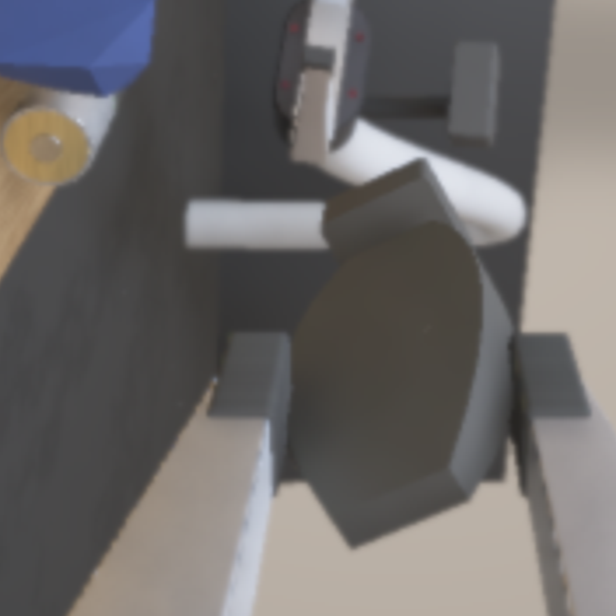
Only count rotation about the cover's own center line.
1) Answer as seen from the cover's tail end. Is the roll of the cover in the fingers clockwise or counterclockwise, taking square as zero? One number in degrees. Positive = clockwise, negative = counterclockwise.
-27

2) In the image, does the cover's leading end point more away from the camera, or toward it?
Away

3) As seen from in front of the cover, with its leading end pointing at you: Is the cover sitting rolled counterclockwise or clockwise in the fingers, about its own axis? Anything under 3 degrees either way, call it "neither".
Clockwise
